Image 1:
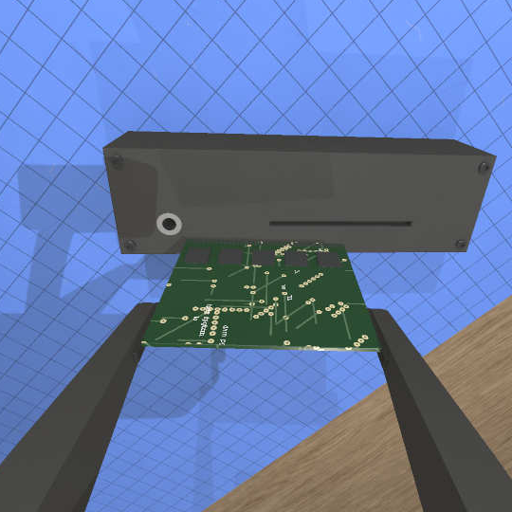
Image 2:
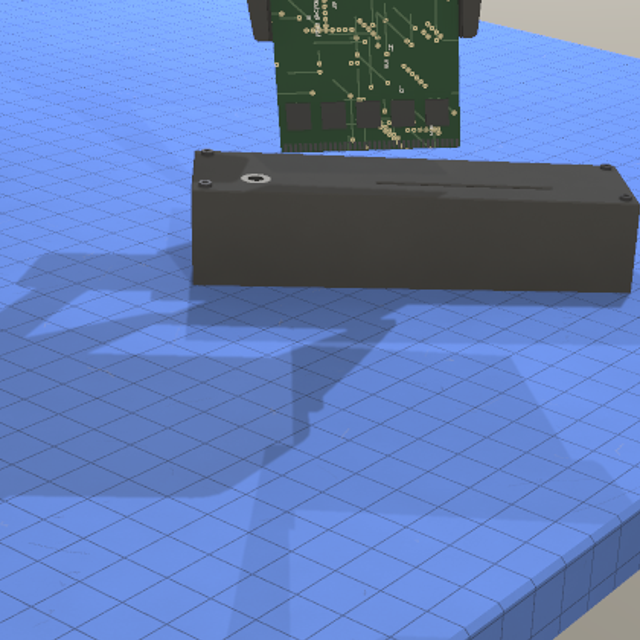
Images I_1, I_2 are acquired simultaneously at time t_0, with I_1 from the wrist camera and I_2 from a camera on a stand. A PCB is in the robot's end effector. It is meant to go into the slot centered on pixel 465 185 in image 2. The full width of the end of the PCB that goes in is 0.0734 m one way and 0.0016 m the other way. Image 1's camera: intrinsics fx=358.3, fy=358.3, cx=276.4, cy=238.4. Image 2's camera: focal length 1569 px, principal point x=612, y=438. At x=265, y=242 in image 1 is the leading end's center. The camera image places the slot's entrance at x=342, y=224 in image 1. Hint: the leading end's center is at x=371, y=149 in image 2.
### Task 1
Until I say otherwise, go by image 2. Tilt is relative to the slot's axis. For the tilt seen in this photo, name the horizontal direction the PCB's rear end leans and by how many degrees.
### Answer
Left, 4°
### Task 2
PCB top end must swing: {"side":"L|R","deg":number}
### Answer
{"side":"R","deg":4}
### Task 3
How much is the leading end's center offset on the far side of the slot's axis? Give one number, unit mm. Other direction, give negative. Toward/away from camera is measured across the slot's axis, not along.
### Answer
-7.0
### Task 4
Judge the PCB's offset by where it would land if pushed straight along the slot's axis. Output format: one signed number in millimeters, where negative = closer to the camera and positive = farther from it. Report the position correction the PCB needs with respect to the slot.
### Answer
7.0
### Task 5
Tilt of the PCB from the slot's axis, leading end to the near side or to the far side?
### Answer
Far side
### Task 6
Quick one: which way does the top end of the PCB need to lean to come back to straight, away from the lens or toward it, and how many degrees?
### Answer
Away from the lens, 2°
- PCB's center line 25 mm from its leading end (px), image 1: x=264, y=272
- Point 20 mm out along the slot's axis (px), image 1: x=352, y=242
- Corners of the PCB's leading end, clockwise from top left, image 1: x=190, y=238, x=340, y=243, x=339, y=246, x=190, y=241
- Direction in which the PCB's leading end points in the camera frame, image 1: [-0.01, -0.47, 0.88]
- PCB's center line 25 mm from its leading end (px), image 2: x=369, y=90
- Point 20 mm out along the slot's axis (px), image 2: x=468, y=139
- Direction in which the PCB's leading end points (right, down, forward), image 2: [-0.03, 0.87, 0.49]
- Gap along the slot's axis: 14.8 mm
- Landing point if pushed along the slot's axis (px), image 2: x=370, y=184
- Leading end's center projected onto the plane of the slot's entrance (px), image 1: x=264, y=229
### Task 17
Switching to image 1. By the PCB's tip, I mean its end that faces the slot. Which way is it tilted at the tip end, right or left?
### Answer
right
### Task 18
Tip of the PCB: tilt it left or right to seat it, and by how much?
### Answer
Left by 5°
